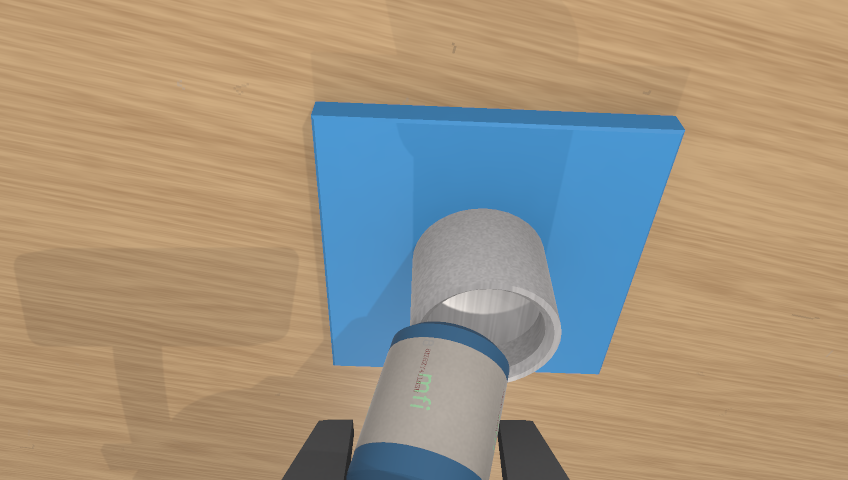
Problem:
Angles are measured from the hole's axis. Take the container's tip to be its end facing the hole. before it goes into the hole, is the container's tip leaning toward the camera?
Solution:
yes
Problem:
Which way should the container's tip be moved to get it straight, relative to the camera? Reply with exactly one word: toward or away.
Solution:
away
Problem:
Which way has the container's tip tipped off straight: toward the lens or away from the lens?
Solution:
Toward the lens, by 9.2°.
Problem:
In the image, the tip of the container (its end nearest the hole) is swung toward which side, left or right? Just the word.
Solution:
right
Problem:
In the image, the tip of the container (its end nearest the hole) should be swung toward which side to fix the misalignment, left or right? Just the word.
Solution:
left
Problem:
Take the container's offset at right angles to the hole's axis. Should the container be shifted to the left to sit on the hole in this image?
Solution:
No
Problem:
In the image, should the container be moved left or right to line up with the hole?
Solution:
Right
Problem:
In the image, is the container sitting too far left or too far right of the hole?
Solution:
Left
